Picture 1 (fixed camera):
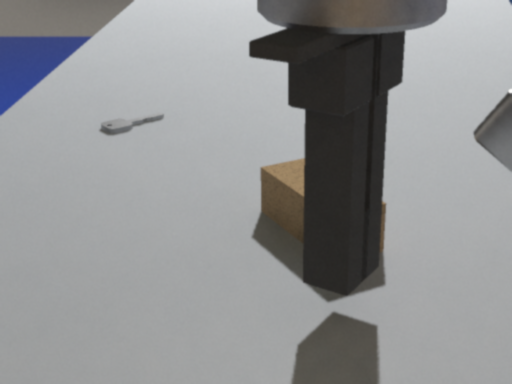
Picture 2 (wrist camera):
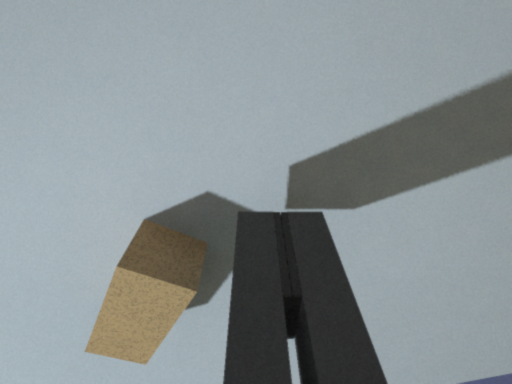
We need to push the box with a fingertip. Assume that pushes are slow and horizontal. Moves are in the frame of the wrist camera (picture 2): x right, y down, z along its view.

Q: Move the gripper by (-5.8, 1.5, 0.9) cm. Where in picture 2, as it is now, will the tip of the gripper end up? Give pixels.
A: (143, 263)

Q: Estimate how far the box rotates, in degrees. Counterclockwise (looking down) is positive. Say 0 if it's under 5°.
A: 27

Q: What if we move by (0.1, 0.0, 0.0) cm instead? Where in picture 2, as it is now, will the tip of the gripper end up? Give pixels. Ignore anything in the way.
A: (281, 233)

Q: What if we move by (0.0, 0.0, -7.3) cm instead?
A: (344, 357)

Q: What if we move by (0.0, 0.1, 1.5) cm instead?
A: (275, 230)
